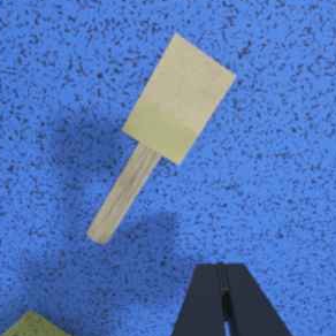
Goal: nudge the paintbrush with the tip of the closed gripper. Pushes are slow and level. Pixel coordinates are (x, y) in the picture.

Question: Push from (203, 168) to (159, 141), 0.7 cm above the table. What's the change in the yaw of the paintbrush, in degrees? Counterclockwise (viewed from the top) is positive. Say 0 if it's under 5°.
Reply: 0
